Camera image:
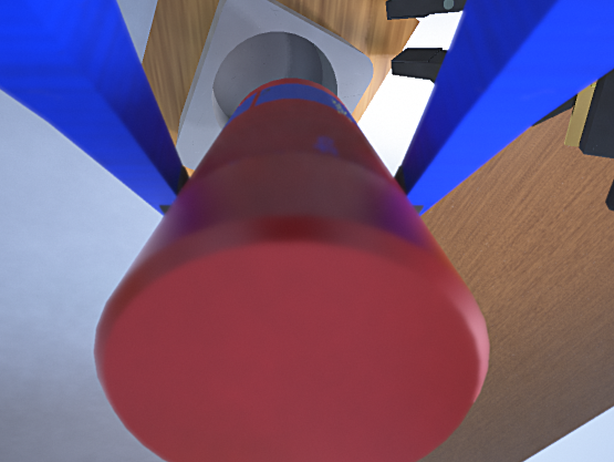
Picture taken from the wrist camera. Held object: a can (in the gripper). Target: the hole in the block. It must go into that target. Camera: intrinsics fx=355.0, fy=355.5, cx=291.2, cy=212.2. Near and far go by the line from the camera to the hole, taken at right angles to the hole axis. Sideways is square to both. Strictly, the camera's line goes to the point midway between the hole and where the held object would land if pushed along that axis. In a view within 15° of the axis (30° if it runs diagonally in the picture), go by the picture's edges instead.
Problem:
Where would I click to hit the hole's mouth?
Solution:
[276, 101]
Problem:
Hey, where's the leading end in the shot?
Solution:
[291, 144]
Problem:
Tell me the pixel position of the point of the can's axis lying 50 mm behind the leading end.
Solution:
[291, 195]
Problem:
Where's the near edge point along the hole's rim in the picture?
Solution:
[250, 37]
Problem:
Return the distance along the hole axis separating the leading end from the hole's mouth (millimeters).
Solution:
38.0 mm
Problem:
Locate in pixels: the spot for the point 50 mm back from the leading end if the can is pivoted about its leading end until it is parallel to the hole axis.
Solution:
[321, 218]
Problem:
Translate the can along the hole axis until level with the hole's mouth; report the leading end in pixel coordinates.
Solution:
[277, 110]
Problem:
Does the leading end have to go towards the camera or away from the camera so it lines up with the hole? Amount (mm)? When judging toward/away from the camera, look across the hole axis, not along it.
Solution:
Towards, 4.5 mm
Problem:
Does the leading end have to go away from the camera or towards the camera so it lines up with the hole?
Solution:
Towards
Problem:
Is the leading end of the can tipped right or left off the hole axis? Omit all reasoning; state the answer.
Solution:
Right
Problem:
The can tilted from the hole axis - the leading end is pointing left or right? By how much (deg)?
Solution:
Right, 6 degrees
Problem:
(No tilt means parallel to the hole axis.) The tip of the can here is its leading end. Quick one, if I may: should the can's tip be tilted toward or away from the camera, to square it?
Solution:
Toward
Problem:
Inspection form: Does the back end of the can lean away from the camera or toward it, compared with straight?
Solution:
The back end leans 13° toward the camera.
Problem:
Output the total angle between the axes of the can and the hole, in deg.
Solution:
14 degrees
